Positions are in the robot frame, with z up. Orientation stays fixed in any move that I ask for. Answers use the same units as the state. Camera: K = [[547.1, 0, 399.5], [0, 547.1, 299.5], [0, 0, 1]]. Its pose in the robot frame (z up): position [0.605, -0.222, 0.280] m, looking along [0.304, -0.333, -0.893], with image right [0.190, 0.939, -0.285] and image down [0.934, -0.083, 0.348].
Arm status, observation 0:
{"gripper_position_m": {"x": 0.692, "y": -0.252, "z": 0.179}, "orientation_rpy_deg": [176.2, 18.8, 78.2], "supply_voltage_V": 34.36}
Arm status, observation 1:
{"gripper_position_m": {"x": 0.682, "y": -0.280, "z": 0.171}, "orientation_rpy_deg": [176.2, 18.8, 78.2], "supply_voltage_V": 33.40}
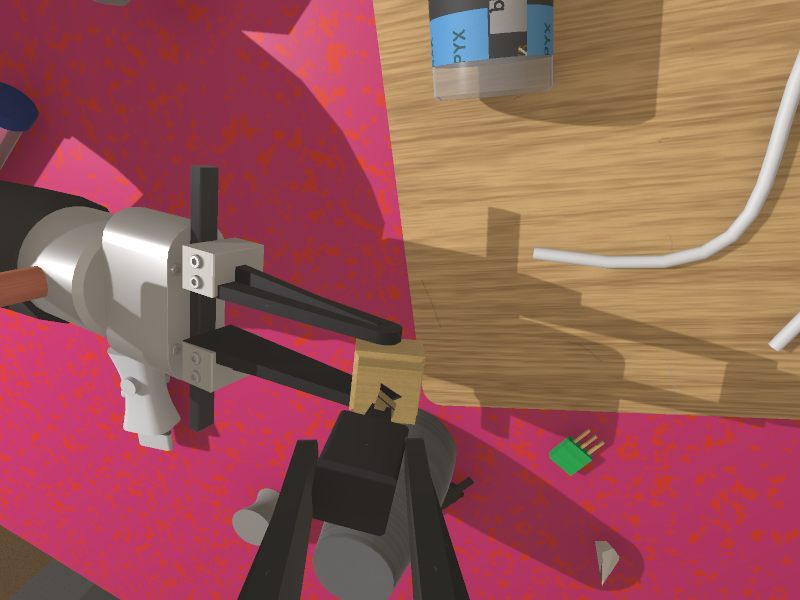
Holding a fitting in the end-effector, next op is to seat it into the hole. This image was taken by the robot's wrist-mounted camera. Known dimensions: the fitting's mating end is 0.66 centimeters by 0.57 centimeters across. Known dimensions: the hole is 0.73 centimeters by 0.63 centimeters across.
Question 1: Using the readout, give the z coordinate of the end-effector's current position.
0.171

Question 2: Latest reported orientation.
[176.2, 18.8, 78.2]

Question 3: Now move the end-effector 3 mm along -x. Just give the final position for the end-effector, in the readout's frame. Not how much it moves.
{"x": 0.679, "y": -0.280, "z": 0.171}
